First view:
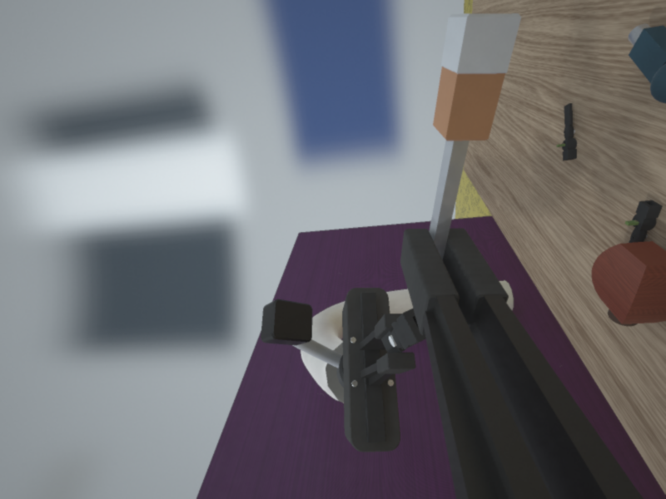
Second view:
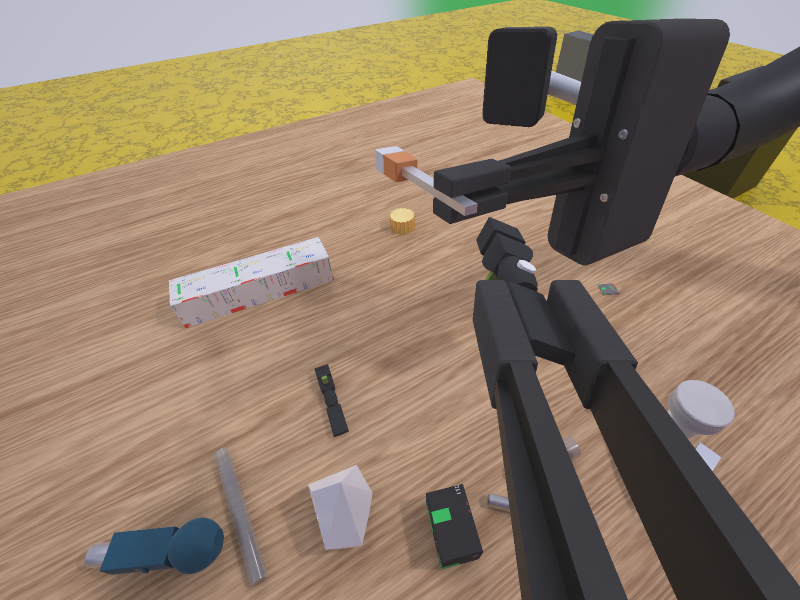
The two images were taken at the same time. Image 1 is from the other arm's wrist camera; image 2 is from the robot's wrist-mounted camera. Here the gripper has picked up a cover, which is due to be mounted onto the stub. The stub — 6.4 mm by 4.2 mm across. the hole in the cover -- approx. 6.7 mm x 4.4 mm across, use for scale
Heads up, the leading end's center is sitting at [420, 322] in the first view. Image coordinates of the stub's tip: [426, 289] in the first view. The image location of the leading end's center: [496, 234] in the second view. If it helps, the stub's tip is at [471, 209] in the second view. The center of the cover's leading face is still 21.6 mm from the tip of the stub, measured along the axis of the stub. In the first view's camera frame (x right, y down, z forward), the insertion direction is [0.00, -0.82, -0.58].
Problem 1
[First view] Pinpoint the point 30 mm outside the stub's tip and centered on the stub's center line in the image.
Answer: [416, 341]
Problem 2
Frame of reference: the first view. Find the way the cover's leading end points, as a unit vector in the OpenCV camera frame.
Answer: [0.07, -0.44, -0.90]
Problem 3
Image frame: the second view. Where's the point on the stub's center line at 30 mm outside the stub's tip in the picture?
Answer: [518, 238]
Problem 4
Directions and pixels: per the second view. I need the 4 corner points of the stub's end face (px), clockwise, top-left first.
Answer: [465, 206], [477, 203], [476, 212], [464, 215]
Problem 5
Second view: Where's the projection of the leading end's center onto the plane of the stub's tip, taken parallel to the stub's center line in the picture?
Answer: [464, 214]
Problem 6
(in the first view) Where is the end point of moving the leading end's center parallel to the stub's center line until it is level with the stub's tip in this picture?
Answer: [428, 284]
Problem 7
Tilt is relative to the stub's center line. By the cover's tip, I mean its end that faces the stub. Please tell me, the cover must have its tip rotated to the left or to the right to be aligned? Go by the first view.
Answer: To the left.
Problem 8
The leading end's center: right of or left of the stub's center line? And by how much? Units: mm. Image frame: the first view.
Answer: 0 mm
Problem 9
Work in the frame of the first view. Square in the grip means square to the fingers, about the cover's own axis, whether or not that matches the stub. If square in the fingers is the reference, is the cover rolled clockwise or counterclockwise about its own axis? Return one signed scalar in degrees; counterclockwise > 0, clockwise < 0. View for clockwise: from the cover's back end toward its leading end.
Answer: -23
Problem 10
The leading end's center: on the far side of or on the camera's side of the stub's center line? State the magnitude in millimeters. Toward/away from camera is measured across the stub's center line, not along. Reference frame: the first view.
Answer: 3 mm to the far side
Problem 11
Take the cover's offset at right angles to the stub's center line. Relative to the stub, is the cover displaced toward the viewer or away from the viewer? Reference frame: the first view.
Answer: Away from the viewer
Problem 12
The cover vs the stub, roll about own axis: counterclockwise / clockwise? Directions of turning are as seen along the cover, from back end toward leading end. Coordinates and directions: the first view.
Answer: clockwise
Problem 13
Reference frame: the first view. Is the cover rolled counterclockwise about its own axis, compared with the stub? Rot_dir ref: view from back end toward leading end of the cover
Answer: no
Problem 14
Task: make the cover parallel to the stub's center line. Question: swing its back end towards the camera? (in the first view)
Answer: yes
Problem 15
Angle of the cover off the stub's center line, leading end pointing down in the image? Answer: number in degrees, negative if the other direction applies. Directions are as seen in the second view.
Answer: -14
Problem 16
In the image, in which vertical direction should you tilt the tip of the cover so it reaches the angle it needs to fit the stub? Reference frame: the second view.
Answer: Down
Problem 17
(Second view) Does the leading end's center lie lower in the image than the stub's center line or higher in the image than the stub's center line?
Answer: lower
